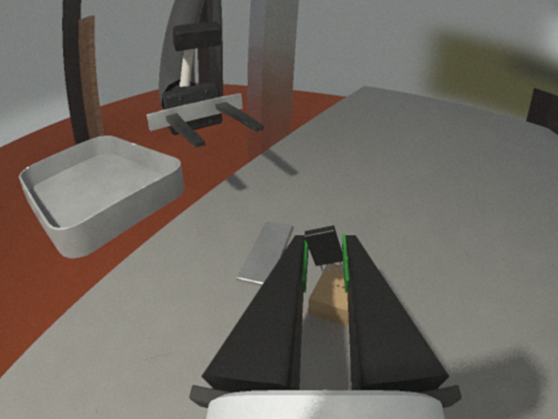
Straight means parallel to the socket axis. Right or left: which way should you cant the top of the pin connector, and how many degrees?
Right, 19 degrees

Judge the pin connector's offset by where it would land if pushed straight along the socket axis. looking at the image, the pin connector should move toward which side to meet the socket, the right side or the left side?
the right side

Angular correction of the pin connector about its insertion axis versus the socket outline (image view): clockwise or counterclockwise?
clockwise

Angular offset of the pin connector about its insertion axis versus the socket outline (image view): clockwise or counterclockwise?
counterclockwise

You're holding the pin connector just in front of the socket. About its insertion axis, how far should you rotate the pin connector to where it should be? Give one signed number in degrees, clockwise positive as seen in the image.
+19°

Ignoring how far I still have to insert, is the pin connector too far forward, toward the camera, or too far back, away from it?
It's too far forward.

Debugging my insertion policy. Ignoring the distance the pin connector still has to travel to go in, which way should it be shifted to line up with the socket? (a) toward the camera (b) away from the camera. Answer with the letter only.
b

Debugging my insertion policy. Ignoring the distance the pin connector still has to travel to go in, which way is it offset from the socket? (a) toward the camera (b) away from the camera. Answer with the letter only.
a
